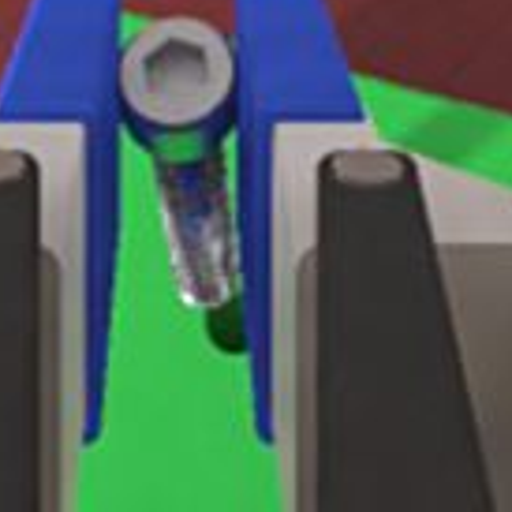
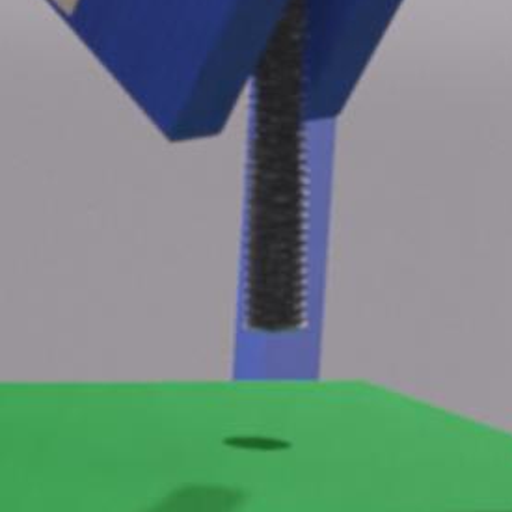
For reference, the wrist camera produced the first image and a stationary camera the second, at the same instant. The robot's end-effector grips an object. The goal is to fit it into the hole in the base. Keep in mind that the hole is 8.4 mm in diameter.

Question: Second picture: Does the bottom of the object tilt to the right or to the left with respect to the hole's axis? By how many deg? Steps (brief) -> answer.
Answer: Bottom at (274, 327)
30 mm back along its center line: (278, 72)
If it were straight, that would be at (290, 73)
The difference has a component of 12.9 px to the left
At about 8.58 px/mm, that's 12.9 / 8.58 = 1.5 mm
Its tail end leans asin(1.5 / 30) = 3° that way, so its bottom points to the right
Final answer: 3 degrees right
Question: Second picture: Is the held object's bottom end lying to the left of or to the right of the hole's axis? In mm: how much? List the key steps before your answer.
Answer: Bottom at (274, 327), hole at (256, 443)
Gap along the axis ≈ 13.9 mm
Pushed straight in, it lands at (267, 441)
Its miss has a component of 10.3 px to the right
Scale that way ≈ 8.35 px/mm
Offset = 10.3 / 8.35 = 1.2 mm
Final answer: 1.2 mm right
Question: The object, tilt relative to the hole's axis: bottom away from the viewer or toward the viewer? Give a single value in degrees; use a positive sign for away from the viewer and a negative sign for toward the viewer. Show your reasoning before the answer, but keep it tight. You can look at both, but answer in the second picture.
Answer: If it were straight, the object would be seen about 83° from end-on
It's seen about 80° from end-on
Its tail end leans 83 - 80 = 3° toward the viewer, so its bottom points away from the viewer
Final answer: +3
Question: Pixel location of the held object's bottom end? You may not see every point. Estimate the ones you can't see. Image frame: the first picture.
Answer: (206, 274)
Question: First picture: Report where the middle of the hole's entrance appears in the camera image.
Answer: (235, 319)
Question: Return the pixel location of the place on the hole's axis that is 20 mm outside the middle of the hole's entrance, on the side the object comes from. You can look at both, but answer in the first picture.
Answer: (215, 249)
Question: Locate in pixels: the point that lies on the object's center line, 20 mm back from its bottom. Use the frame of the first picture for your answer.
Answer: (194, 195)
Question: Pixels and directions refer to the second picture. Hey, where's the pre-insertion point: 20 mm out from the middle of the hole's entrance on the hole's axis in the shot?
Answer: (267, 276)
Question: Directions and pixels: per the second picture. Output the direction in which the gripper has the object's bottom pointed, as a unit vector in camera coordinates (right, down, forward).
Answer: [-0.01, 0.99, 0.17]
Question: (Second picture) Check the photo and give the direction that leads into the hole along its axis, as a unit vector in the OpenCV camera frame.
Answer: [-0.06, 0.99, 0.12]
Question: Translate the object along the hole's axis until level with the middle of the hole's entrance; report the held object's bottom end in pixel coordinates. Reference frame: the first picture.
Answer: (220, 321)
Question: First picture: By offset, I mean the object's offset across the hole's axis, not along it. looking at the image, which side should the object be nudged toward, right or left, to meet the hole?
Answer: right
